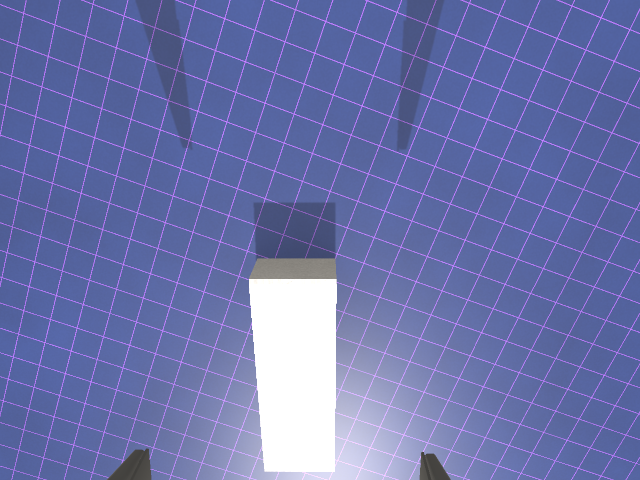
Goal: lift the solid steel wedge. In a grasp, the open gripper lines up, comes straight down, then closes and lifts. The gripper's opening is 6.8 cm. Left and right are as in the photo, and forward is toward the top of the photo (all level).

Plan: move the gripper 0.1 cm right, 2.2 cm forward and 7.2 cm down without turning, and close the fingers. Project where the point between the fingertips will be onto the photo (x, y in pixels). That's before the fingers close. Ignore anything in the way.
(302, 283)

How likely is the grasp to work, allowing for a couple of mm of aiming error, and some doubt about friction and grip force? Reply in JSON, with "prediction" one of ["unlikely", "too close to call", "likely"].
{"prediction": "likely"}

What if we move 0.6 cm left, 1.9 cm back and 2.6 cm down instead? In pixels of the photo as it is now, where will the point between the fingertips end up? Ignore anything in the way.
(273, 461)
